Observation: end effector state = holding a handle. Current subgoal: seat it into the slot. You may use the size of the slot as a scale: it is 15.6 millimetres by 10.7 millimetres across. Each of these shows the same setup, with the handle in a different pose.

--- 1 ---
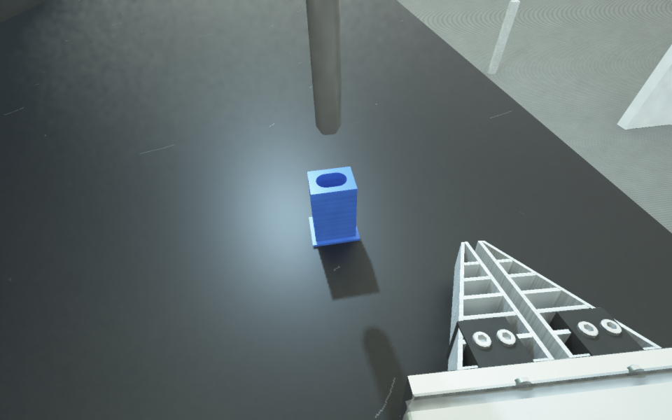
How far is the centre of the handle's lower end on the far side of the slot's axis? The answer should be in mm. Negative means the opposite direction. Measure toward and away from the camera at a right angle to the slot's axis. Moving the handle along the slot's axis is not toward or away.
0.0

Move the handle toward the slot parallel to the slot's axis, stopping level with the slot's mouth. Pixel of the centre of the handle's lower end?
(331, 179)

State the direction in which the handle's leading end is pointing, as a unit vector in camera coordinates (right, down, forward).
[0.03, 0.70, 0.71]

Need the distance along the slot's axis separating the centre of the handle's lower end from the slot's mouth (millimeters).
27.0

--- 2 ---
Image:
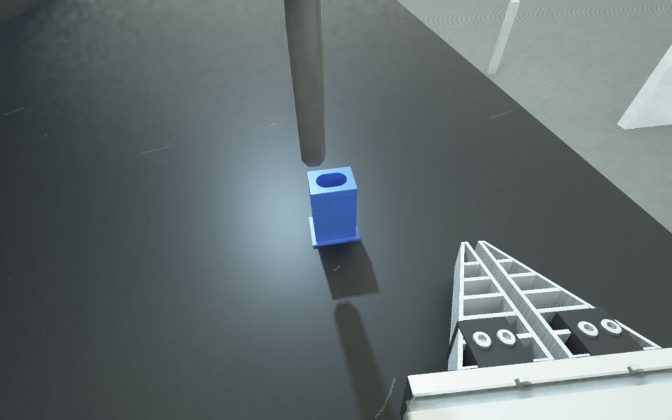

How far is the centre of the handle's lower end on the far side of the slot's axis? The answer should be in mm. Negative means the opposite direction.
-1.4

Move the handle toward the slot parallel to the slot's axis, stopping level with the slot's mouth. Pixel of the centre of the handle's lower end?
(315, 182)

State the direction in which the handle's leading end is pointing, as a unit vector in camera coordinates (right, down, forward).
[-0.01, 0.56, 0.83]

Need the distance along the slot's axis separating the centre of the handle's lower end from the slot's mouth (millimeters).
11.8

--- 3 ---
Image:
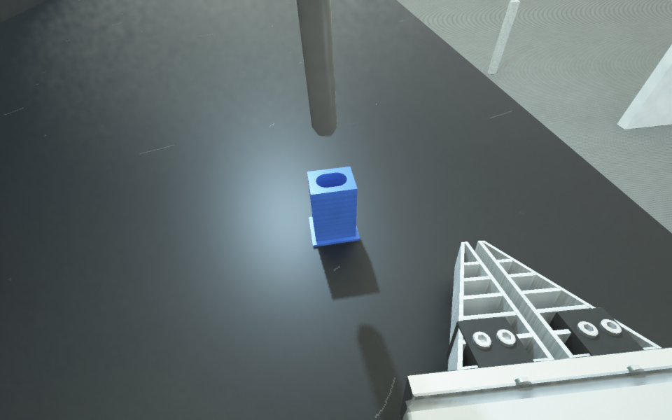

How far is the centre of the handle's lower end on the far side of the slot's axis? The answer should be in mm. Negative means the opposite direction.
0.4

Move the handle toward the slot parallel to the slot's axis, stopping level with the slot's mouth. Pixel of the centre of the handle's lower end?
(327, 179)

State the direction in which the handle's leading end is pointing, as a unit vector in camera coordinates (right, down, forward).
[0.05, 0.68, 0.73]

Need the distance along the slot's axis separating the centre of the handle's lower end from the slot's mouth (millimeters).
26.2

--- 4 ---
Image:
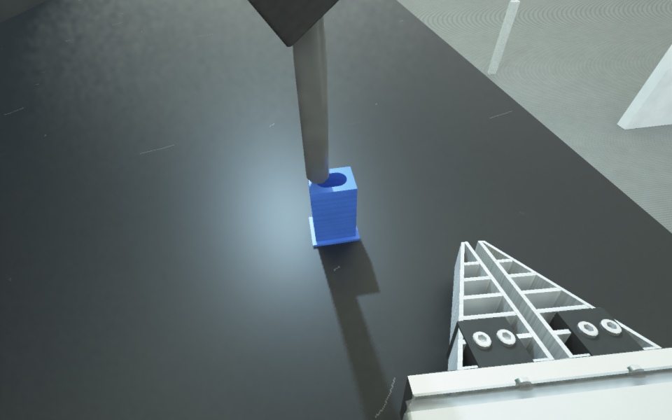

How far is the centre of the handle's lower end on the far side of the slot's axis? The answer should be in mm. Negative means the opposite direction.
-0.6

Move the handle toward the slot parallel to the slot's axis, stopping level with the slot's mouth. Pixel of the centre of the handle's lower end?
(318, 181)

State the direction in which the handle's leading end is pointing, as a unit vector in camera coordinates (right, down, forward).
[0.00, 0.58, 0.81]

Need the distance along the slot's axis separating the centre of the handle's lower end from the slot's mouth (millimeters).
0.5

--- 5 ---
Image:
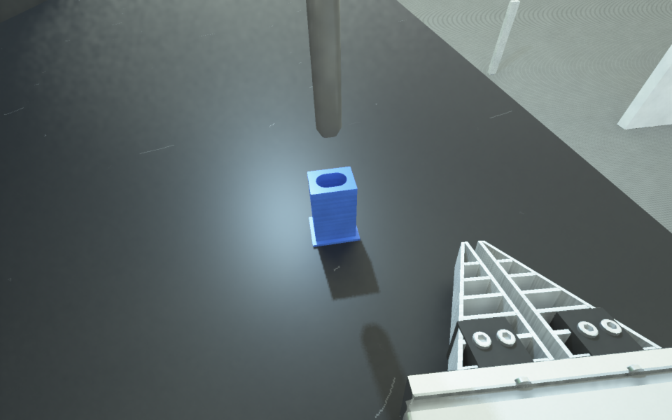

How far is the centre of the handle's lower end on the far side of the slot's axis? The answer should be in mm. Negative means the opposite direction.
0.0

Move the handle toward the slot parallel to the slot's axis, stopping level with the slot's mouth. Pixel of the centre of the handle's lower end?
(331, 179)

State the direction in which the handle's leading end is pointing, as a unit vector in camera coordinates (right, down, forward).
[0.03, 0.70, 0.71]

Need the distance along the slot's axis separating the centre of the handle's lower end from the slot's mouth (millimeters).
25.7

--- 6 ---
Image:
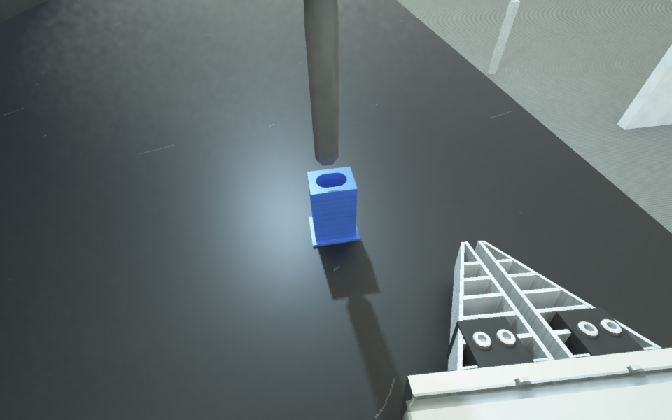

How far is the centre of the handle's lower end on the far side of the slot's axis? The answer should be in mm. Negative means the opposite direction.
0.4

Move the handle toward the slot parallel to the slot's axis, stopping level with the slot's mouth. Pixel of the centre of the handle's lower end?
(328, 179)

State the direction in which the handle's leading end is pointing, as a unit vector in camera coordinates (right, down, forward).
[0.00, 0.59, 0.81]

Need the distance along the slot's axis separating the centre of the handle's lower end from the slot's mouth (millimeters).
10.6

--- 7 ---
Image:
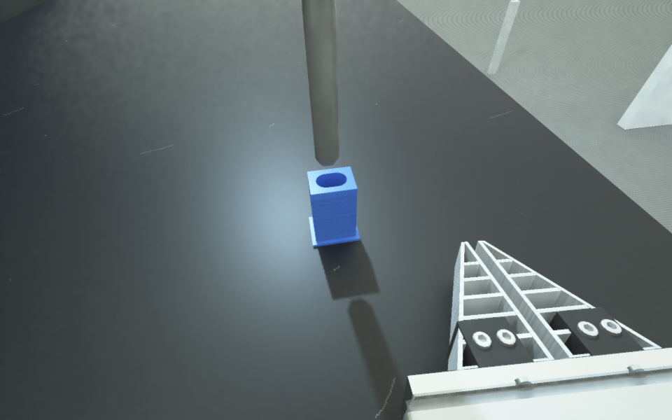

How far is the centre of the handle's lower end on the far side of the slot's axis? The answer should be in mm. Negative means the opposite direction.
-1.3

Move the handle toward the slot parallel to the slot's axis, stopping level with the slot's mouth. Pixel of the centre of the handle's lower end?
(328, 181)

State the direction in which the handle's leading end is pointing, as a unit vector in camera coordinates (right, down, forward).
[0.03, 0.70, 0.71]

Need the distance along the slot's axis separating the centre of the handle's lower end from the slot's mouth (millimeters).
11.3
